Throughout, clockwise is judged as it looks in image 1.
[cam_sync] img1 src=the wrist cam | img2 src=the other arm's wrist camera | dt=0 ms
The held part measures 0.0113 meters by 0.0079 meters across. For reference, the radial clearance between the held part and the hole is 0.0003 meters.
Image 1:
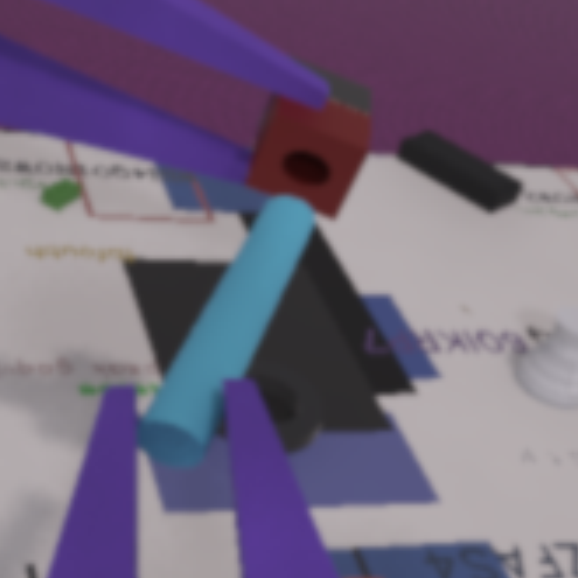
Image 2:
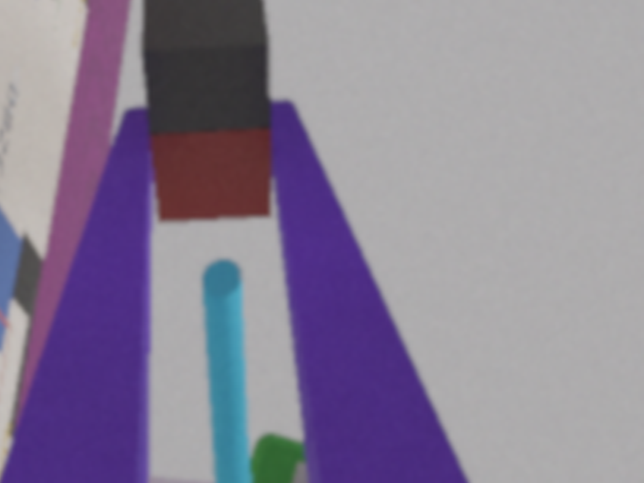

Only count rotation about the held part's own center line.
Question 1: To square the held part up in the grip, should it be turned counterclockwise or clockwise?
counterclockwise
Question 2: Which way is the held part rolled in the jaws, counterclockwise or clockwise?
clockwise
